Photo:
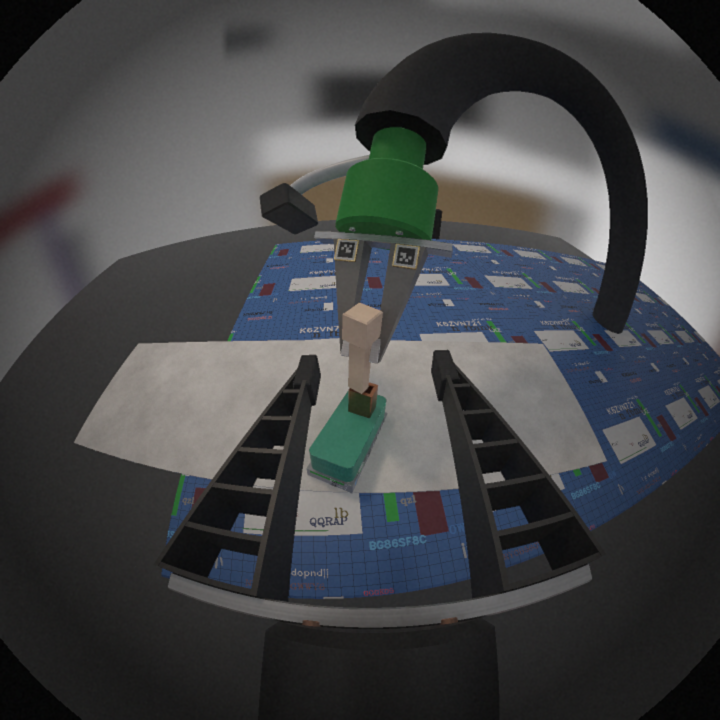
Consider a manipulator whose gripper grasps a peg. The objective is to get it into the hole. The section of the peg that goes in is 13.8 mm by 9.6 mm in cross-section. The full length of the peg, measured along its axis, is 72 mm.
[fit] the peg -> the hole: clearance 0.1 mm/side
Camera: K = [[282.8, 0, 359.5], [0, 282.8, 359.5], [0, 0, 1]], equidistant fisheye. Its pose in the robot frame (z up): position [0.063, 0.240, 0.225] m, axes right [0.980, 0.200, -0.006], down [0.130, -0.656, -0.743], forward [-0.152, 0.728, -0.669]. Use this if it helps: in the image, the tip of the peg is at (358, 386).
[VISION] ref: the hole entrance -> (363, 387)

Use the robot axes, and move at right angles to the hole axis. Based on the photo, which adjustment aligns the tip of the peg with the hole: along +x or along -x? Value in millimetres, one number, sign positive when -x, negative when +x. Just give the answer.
-4
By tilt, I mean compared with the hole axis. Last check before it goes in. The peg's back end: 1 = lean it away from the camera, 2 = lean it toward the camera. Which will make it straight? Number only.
1
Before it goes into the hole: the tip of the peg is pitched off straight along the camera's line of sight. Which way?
Away from the lens
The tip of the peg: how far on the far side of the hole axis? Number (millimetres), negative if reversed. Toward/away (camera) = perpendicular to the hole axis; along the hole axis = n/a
-2
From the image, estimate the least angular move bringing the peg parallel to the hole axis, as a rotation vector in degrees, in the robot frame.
[-6, -2, 0]
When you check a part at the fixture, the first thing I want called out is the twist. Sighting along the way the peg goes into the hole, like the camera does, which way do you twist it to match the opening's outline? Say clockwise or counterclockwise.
counterclockwise
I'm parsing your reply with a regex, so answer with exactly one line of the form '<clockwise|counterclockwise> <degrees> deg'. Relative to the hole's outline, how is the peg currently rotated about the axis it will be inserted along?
clockwise 12 deg
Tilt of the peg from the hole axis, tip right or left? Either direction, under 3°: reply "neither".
neither
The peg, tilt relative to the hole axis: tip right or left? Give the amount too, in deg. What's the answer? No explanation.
left, 1°
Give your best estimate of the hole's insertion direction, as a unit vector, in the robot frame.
[-0.02, -0.12, -0.99]
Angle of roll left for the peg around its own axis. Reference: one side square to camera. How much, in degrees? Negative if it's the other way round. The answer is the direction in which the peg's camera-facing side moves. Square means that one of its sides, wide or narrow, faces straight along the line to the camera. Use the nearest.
32
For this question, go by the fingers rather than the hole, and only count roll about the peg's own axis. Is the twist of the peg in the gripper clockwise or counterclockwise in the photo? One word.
clockwise
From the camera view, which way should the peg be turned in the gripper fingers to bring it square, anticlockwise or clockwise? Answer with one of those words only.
anticlockwise
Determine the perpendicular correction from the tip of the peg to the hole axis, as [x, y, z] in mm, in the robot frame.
[4.2, 2.5, -0.4]
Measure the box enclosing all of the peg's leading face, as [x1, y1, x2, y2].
[348, 379, 368, 394]
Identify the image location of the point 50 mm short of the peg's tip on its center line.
(361, 338)
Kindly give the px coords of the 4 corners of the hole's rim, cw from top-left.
(358, 381), (373, 386), (369, 393), (353, 388)
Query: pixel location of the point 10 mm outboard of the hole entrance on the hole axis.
(364, 378)
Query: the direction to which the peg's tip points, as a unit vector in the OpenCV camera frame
[-0.05, 0.74, 0.67]
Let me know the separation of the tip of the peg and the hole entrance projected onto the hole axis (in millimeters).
2 mm
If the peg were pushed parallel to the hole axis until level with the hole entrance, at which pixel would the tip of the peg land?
(358, 388)
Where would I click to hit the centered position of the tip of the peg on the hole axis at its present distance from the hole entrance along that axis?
(363, 385)
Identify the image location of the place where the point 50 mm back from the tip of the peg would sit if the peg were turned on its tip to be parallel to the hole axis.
(360, 334)
